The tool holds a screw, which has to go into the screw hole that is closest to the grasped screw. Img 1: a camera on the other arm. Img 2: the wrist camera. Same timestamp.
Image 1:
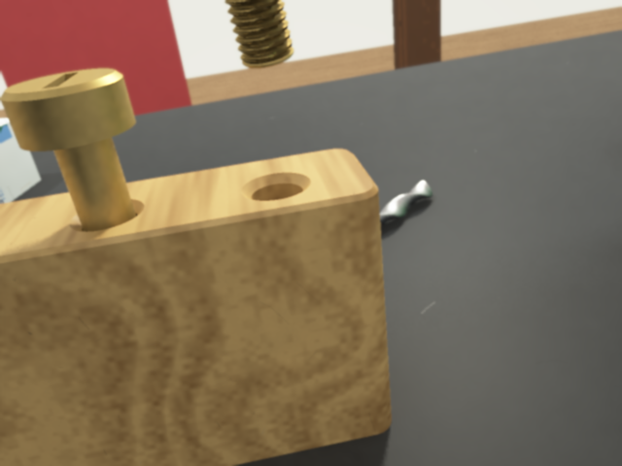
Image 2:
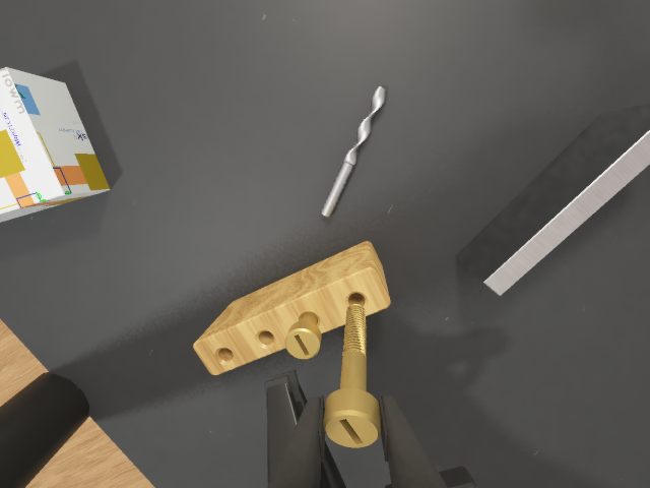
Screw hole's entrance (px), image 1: [275, 185]
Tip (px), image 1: [268, 58]
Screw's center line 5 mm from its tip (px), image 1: [262, 35]
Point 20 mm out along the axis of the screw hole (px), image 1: [261, 98]
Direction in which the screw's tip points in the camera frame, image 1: [0.18, 0.77, 0.61]
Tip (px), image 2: [356, 311]
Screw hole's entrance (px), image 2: [356, 302]
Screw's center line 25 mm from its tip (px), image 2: [354, 340]
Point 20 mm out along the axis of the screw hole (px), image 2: [356, 316]
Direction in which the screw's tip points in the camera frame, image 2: [0.12, -0.44, 0.89]
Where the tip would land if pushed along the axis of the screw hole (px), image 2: [356, 292]
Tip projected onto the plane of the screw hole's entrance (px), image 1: [285, 173]
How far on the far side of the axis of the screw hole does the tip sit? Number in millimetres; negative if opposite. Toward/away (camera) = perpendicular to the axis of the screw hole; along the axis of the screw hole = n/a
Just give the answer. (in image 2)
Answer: -7.2
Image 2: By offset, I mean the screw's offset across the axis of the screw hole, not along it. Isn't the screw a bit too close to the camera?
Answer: Yes
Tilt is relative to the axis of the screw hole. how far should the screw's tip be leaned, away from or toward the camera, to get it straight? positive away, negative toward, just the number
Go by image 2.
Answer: +11.0°
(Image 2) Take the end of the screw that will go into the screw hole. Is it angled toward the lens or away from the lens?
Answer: Toward the lens
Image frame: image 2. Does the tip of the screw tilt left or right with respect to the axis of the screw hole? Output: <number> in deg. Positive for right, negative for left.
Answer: 0.8
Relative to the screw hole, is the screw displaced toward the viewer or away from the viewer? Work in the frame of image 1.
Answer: Away from the viewer
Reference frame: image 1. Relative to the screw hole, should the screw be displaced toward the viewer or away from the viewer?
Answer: Toward the viewer
